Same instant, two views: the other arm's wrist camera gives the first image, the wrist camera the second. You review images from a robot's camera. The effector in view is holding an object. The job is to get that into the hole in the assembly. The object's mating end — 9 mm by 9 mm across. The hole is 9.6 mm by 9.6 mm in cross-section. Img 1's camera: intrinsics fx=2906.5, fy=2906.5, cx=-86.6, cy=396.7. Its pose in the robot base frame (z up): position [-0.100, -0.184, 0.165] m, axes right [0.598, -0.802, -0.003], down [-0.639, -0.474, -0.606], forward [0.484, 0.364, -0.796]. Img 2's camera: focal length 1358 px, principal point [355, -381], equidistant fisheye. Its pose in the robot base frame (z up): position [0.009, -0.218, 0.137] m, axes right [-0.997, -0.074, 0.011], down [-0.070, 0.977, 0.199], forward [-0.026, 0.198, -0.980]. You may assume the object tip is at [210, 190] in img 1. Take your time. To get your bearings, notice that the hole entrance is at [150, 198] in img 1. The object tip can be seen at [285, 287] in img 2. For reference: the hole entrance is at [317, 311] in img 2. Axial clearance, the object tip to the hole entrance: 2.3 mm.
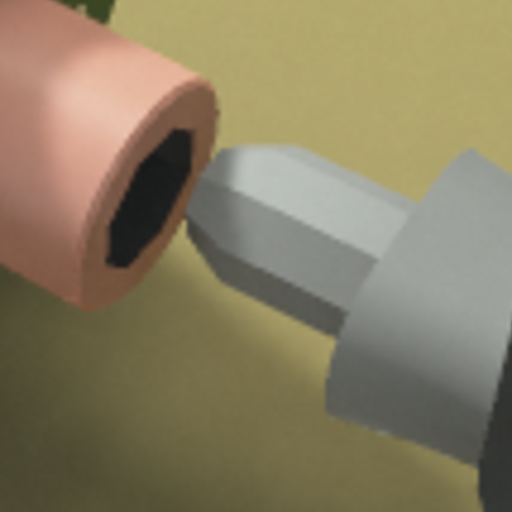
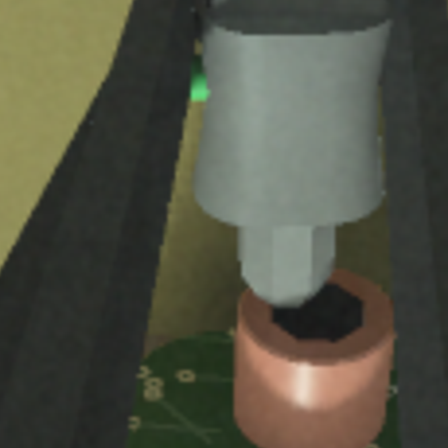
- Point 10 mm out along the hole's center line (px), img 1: [286, 272]
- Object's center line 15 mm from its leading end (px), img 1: [420, 292]
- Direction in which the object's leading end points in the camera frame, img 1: [-0.82, -0.44, 0.37]
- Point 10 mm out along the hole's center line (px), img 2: [323, 236]
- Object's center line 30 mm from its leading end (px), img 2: [293, 43]
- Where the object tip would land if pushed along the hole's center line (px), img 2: [284, 304]
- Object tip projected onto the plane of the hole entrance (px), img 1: [180, 174]
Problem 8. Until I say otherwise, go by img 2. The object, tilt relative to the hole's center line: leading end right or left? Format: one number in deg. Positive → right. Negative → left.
1
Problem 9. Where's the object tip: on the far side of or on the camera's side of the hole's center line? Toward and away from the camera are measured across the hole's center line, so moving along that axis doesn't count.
Far side
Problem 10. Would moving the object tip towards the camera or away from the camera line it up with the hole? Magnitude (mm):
Towards, 0.7 mm
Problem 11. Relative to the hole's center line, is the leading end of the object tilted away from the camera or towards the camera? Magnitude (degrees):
Away, 2°
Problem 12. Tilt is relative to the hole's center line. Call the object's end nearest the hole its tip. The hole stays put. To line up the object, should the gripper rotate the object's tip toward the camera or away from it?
Rotate the tip 2° toward the camera.
